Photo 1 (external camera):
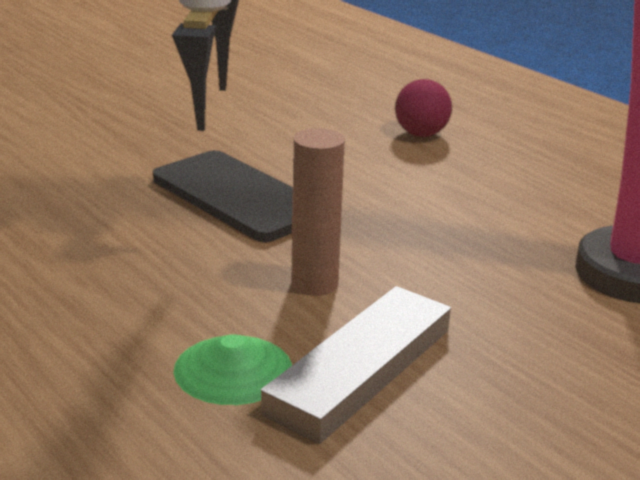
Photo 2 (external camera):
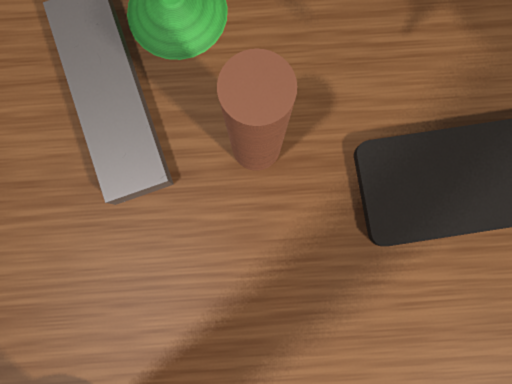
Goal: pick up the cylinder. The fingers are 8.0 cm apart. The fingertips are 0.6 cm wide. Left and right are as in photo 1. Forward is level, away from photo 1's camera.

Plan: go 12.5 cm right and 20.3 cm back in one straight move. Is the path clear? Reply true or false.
false
